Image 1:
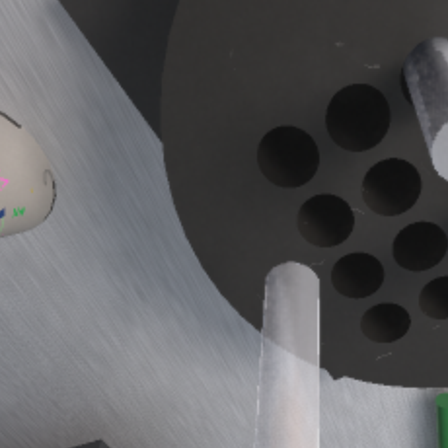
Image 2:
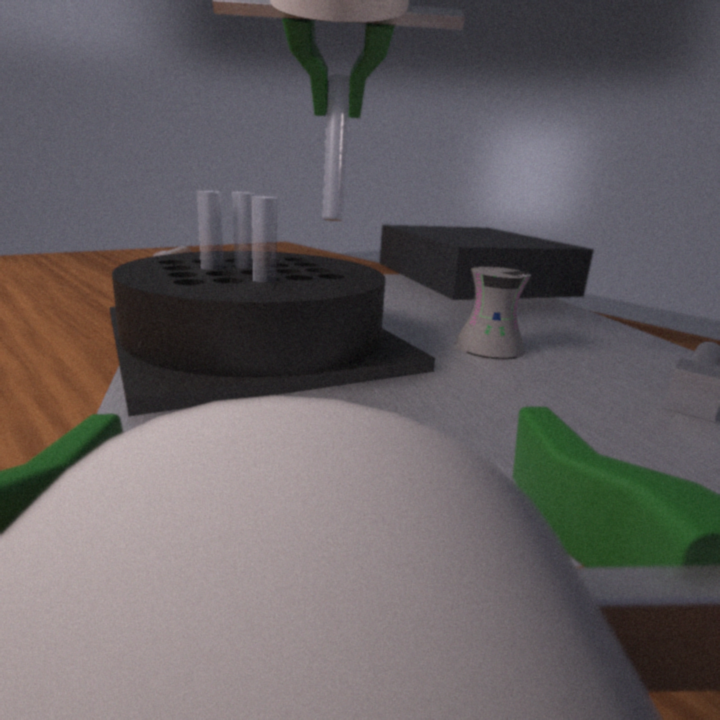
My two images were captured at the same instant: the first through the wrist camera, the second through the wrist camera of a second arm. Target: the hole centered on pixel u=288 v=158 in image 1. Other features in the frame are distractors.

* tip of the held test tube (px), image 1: [292, 280]
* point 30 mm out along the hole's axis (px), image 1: [283, 213]
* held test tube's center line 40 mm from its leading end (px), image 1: [288, 417]
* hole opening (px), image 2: [331, 276]
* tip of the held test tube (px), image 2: [333, 220]
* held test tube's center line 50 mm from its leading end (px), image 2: [337, 130]
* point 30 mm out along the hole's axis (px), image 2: [333, 223]
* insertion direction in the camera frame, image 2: [-0.06, 0.94, 0.34]
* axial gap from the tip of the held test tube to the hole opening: 30 mm
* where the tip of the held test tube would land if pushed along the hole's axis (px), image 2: [331, 271]
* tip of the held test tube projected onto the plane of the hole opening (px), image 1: [295, 219]
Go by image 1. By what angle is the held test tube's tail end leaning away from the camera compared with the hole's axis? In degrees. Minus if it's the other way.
10
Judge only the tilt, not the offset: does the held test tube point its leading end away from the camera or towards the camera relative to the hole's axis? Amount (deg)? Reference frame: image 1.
towards, 10 deg
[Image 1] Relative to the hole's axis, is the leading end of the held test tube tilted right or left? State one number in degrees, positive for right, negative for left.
-1
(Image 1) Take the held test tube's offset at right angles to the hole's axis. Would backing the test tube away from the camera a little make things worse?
Yes
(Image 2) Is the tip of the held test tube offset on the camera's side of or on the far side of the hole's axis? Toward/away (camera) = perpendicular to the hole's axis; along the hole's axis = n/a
far side
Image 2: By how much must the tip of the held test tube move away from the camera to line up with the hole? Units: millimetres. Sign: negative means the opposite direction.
-17
